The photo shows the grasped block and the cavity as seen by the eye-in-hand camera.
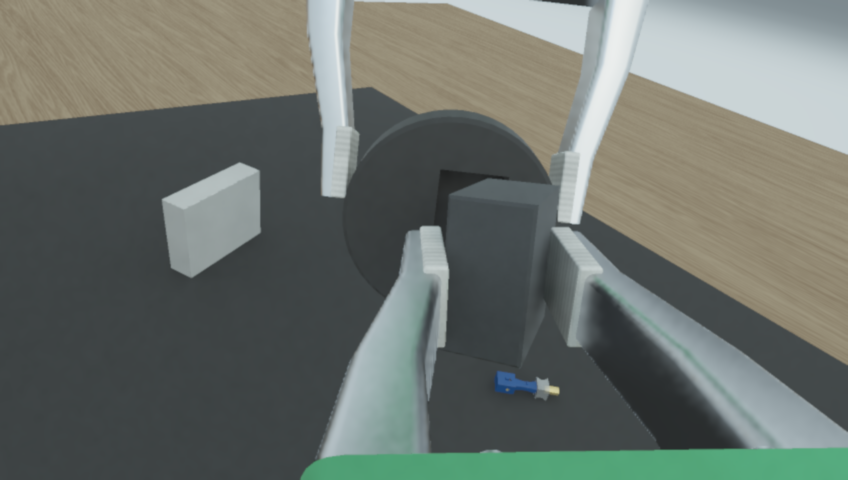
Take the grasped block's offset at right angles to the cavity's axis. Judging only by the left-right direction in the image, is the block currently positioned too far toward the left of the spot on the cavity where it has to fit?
No

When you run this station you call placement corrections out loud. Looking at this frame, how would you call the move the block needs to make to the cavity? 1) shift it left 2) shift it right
1

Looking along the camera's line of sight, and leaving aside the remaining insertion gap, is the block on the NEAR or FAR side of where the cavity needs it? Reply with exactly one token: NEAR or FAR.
NEAR

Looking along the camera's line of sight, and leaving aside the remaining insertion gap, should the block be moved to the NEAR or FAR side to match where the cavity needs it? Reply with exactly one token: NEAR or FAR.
FAR

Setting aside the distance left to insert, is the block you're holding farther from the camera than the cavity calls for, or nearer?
Nearer

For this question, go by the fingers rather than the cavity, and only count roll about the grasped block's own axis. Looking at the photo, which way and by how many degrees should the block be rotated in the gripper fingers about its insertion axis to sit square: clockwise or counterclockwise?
counterclockwise, 2°

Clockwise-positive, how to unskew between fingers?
-2°

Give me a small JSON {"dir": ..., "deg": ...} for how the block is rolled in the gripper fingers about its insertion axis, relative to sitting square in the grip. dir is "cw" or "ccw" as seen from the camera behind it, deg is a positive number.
{"dir": "cw", "deg": 2}

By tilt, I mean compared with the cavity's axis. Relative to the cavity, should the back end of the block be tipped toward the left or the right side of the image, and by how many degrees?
Toward the right side, 17 degrees

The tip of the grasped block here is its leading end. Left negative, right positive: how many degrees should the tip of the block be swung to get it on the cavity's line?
-17°

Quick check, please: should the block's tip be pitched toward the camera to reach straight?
Yes

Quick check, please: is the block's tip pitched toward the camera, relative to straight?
No

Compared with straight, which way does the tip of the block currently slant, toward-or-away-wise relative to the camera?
Away from the camera

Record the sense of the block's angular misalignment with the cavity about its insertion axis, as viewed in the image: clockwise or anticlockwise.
anticlockwise

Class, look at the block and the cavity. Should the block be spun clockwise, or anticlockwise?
clockwise
